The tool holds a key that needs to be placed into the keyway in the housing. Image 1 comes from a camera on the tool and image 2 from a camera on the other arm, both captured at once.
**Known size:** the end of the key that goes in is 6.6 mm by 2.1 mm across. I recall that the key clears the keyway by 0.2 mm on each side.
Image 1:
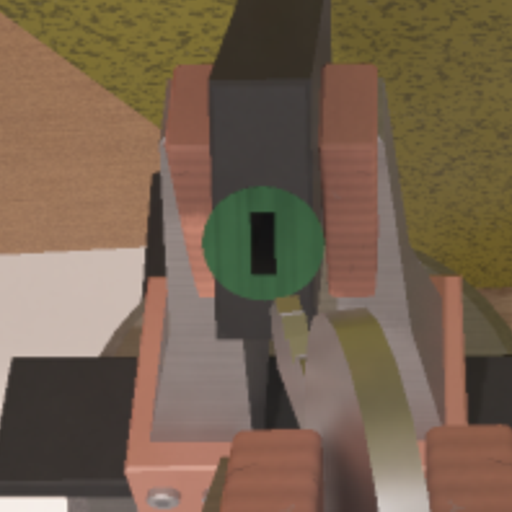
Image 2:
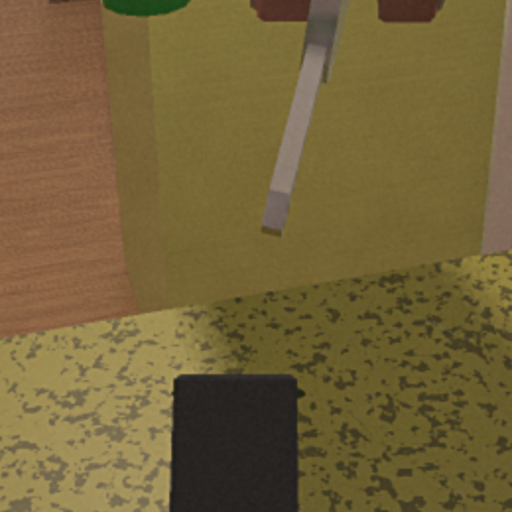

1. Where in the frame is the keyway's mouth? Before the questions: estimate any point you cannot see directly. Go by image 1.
(263,243)

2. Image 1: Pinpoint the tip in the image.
(282,317)

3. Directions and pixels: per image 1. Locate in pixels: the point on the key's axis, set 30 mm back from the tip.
(353,490)

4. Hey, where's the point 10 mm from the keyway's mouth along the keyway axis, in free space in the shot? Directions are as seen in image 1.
(254,290)

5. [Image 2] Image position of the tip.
(271,231)

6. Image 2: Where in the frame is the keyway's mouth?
(238,394)

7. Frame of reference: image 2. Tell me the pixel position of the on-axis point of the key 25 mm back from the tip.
(324,25)

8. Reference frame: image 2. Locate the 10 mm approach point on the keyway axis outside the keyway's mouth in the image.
(239,289)

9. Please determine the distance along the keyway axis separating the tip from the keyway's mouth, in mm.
16 mm

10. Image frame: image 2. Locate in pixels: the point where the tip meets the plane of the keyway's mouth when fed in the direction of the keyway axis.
(271,394)

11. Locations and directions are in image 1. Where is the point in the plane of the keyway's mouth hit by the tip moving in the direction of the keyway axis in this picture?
(293,240)

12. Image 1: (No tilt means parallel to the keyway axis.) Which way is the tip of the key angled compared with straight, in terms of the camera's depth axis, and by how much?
Away from the camera, 6.7°

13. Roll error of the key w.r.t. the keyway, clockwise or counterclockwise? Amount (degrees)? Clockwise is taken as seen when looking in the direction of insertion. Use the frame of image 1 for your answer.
counterclockwise, 1.2 deg

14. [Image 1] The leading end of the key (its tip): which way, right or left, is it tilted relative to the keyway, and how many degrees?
Left, 12.9°

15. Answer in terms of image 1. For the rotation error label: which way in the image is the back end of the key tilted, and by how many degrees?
Right, 12.9°

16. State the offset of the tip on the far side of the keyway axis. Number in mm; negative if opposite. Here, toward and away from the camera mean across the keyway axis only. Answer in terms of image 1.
-1

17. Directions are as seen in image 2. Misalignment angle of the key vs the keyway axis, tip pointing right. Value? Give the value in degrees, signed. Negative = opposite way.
-13.9

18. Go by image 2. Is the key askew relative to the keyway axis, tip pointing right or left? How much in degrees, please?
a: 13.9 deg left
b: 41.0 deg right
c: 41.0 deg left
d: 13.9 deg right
a
